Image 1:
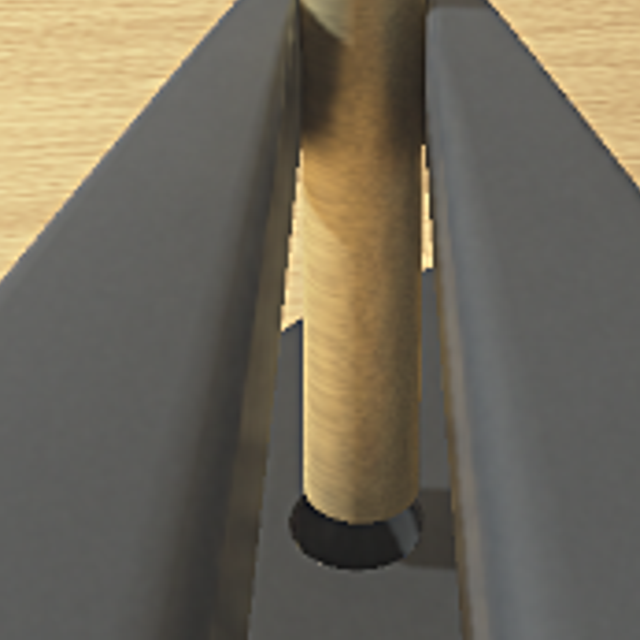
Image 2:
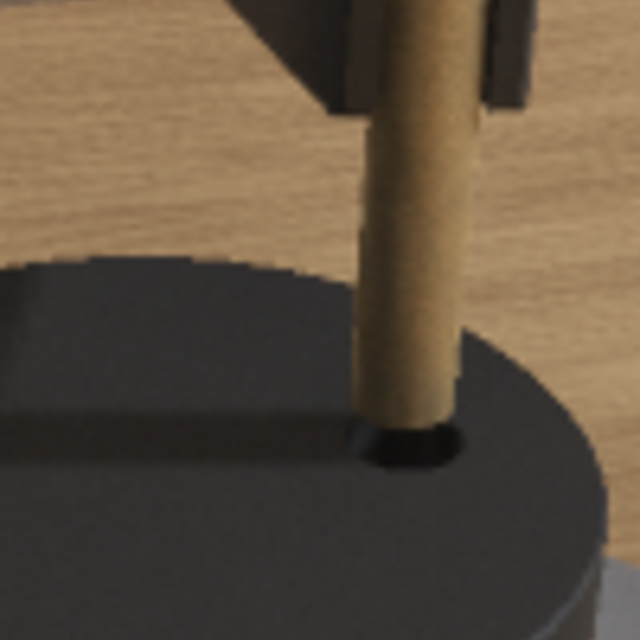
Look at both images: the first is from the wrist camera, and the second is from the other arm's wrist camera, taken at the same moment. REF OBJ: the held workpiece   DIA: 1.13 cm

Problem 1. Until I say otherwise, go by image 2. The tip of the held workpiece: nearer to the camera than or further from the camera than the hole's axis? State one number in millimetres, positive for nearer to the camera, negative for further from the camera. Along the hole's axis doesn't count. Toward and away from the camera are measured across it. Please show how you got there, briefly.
Image 2: bottom at [401, 402], hole at [403, 438]
Image 1: bottom at [361, 483], hole at [357, 521]
Let g be the gap along the axis, d the offset away from image 2's camera, and s the offset to the right in image 2
s ≈ -0.5 mm
In image 2 it looks 4.0 mm out along the axis: 0.85 g + 0.52 d = 4.0
In image 1 it looks 3.4 mm out along the axis: 0.78 g - 0.6 d + 0.14 s = 3.4
Solving: g = 4.6 mm, d = 0.2 mm
Final answer: -0.2

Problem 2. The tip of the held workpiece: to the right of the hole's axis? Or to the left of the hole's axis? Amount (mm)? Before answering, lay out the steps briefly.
Bottom at [401, 402], hole at [403, 438]
Gap along the axis ≈ 4.6 mm
Pushed straight in, it lands at [398, 437]
Its miss has a component of 4.9 px to the left
Scale that way ≈ 9.18 px/mm
Offset = 4.9 / 9.18 = 0.5 mm
Final answer: 0.5 mm left
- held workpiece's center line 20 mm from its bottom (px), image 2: [413, 239]
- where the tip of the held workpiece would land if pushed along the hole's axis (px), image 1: [361, 523]
